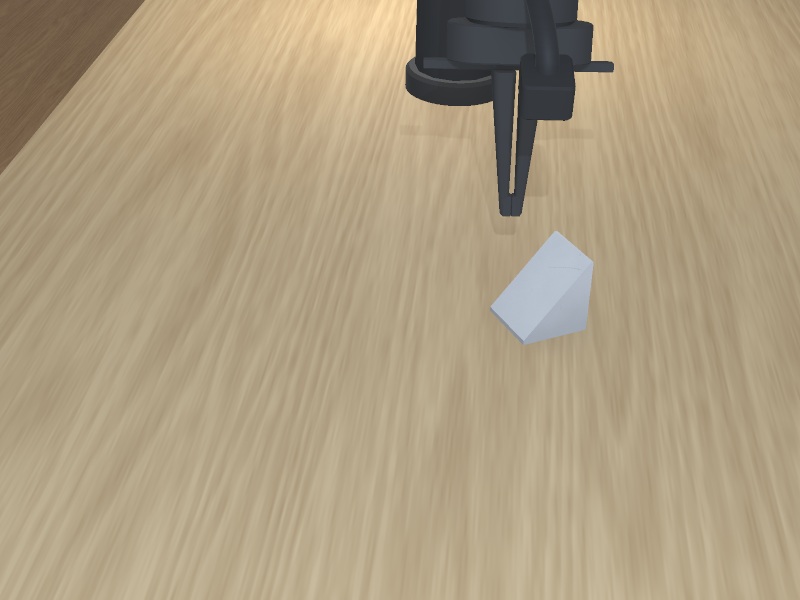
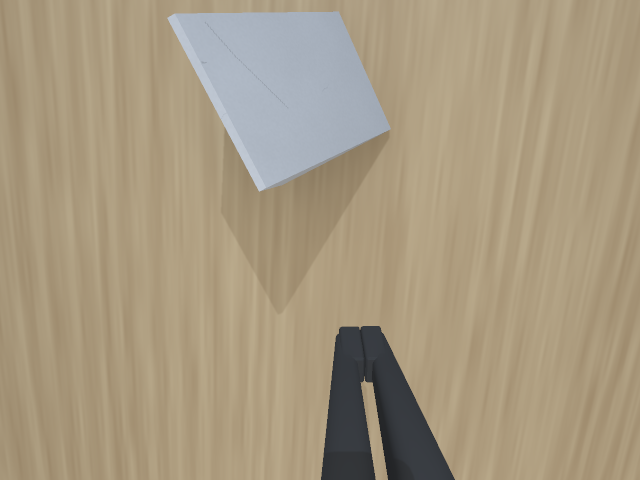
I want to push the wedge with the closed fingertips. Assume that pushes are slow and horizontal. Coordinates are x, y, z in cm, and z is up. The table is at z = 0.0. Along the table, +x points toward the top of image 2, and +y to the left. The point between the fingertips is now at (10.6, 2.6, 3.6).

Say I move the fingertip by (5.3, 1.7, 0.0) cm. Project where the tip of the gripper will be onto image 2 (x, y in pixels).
(303, 158)

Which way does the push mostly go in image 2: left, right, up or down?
up

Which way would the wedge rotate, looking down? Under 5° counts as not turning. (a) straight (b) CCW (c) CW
a

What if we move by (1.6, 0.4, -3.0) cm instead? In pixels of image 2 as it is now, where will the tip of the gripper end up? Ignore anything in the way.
(341, 260)

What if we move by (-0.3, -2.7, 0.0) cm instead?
(449, 345)

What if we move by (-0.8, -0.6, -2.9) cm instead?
(367, 322)

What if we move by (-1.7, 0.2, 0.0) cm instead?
(351, 386)
